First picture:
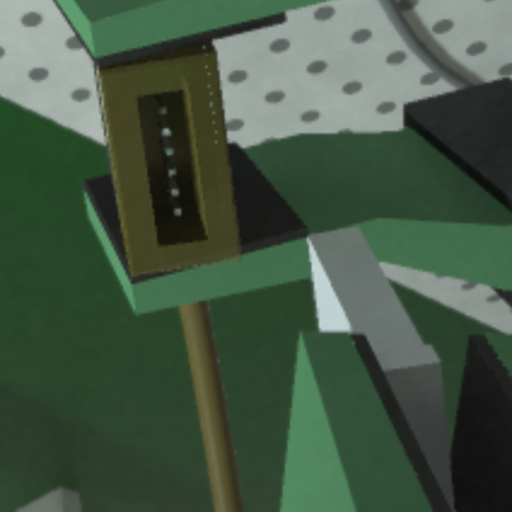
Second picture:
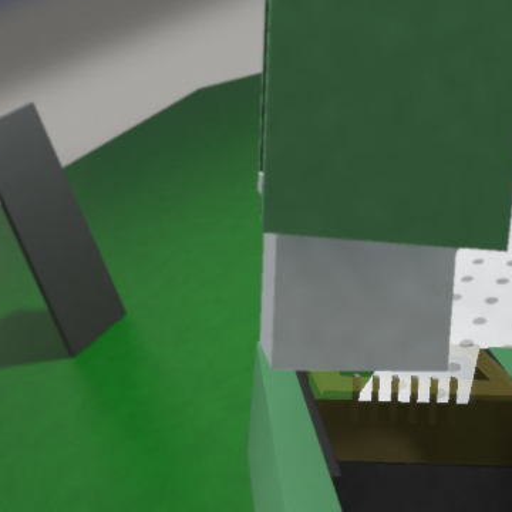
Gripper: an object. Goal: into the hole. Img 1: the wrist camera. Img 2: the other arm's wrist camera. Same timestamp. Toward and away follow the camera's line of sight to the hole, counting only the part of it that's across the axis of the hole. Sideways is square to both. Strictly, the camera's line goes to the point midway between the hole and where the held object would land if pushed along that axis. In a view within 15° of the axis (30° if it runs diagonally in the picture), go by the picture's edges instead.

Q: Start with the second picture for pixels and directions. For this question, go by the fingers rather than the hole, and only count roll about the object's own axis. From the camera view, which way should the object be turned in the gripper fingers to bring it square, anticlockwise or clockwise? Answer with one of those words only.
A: clockwise

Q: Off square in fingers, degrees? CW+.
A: -12°

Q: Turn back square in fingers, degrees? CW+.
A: +12°

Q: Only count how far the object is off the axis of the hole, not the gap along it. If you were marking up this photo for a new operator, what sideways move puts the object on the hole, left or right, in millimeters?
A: Right, 6.0 mm

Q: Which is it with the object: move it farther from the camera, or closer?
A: Move it farther from the camera, 17.9 mm.

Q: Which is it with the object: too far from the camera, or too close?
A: Too close to the camera, 17.9 mm.

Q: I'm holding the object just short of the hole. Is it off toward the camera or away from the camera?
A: It's off toward the camera.
